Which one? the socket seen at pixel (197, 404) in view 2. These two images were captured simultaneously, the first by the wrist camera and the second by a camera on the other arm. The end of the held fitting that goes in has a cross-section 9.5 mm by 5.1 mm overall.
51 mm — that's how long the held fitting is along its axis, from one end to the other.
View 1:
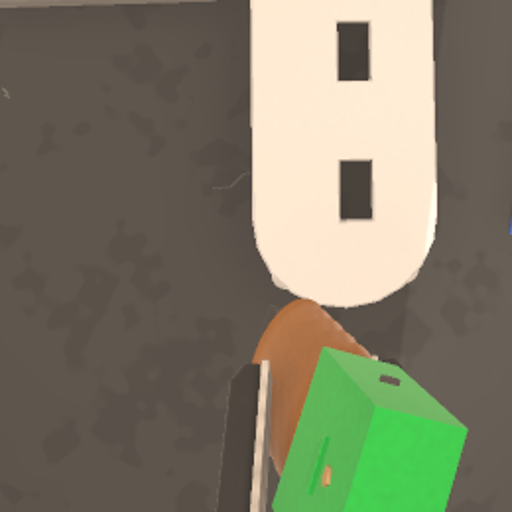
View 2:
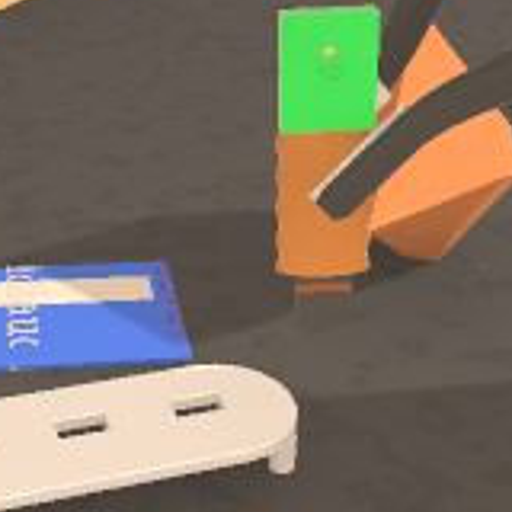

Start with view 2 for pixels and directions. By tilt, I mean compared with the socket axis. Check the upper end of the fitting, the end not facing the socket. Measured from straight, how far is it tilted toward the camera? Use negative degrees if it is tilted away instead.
-9°

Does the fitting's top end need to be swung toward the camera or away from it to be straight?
The top end needs to be swung toward the camera.

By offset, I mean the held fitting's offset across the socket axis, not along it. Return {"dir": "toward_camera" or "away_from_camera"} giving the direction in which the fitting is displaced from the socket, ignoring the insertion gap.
{"dir": "toward_camera"}

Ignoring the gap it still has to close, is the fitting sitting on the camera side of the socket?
Yes

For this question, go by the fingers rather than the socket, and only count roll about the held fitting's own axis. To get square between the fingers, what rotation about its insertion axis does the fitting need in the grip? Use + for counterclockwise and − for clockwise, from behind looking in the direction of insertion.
20°

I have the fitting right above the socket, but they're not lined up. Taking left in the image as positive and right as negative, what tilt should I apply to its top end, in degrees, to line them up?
-5°

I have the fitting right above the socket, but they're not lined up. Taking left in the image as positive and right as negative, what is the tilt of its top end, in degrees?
5°

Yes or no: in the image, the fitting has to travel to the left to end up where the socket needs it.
Yes

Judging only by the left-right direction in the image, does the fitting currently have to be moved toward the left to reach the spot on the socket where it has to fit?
Yes

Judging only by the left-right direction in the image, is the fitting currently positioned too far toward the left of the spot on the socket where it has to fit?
No

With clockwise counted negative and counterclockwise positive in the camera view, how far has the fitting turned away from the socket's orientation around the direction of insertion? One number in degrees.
-20°

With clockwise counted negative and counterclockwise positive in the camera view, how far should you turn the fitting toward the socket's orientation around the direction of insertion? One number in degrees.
+20°
